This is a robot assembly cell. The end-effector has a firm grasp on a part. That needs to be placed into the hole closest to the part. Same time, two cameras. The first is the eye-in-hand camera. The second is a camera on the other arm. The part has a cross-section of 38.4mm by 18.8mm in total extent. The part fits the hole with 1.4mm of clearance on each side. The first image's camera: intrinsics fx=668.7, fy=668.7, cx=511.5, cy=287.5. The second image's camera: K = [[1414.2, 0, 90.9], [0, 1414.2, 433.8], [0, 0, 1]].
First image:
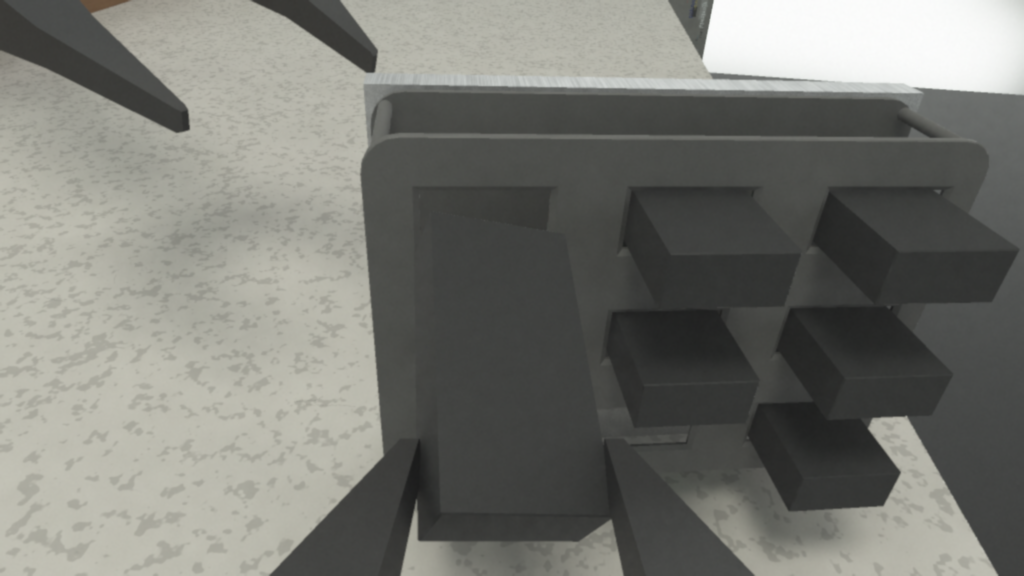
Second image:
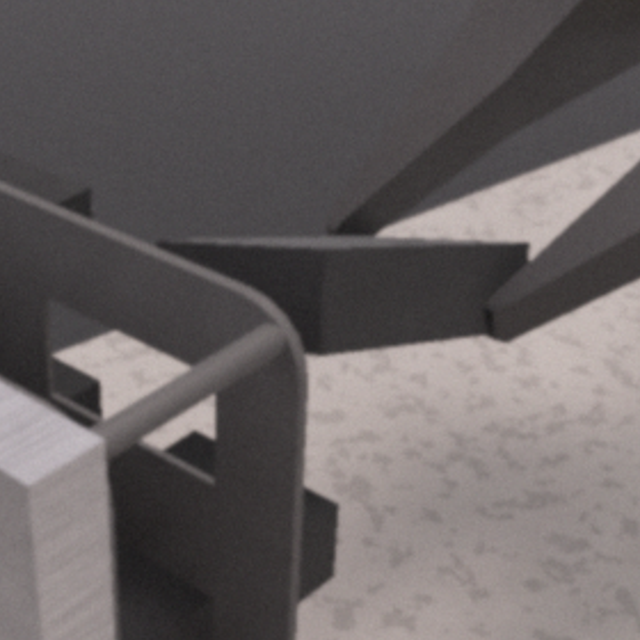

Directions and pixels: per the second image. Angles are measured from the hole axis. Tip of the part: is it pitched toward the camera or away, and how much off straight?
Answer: Toward, 15°

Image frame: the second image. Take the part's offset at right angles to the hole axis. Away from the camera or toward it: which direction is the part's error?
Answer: Toward the camera.

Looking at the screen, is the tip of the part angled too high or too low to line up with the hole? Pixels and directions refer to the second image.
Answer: Too high

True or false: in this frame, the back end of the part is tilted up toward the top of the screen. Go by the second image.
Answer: False

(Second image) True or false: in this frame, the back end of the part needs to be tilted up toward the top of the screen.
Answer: True

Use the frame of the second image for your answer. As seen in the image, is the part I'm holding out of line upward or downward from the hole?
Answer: upward

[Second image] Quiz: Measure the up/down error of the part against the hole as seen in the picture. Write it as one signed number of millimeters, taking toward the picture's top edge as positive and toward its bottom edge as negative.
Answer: +5 mm

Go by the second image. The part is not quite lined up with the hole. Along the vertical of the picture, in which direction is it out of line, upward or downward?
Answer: Upward
